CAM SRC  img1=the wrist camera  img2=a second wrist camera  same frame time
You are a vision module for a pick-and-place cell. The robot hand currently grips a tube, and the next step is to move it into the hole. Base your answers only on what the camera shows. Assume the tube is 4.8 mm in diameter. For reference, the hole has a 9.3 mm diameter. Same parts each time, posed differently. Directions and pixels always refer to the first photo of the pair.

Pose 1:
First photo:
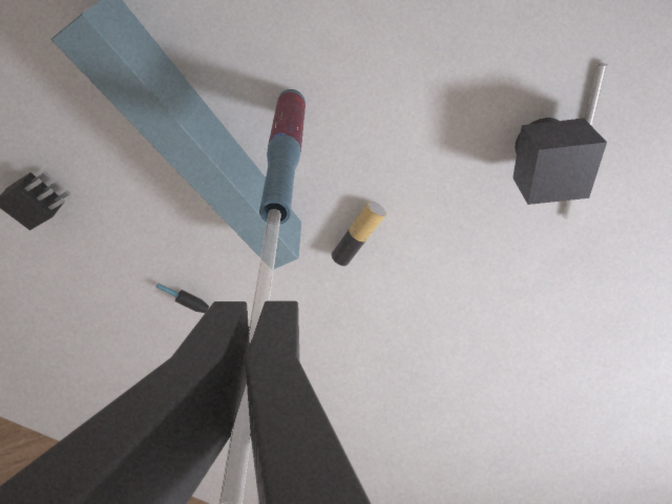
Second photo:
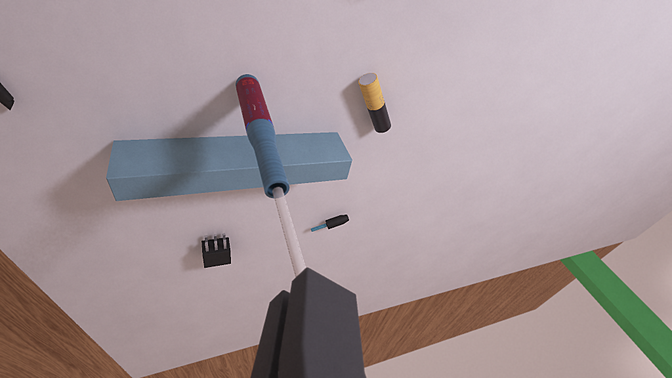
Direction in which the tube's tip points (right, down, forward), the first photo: [-0.01, -0.67, 0.74]

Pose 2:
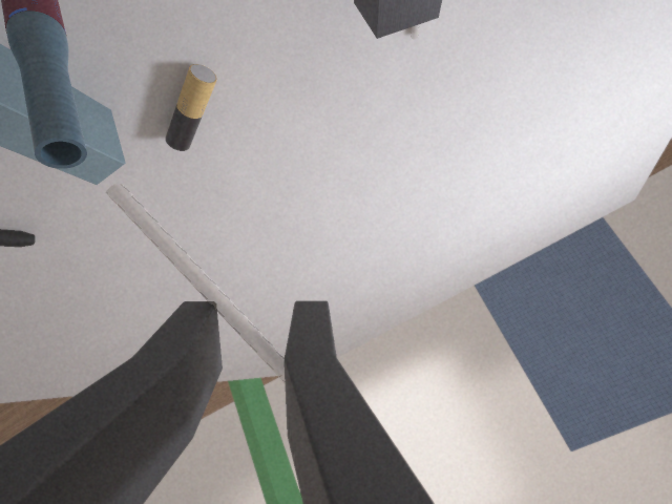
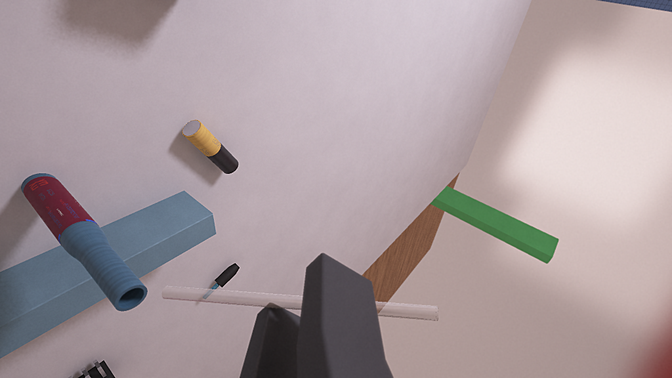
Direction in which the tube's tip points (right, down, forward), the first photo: [-0.65, -0.75, -0.12]
